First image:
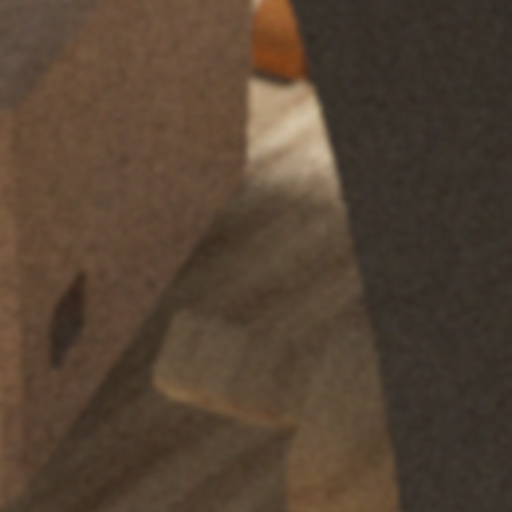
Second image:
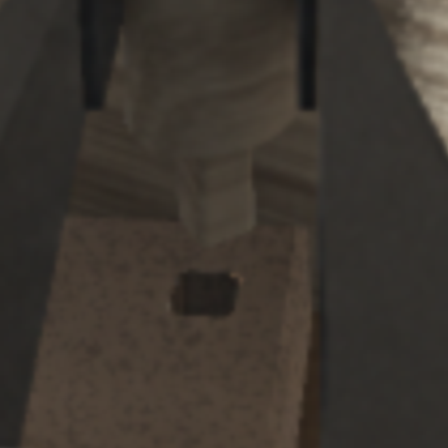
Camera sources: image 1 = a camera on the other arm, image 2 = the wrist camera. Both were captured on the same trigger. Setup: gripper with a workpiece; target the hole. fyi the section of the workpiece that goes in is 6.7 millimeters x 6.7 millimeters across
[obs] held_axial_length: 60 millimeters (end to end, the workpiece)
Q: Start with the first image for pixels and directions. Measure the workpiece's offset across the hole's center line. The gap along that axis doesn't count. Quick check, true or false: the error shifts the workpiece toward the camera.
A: True
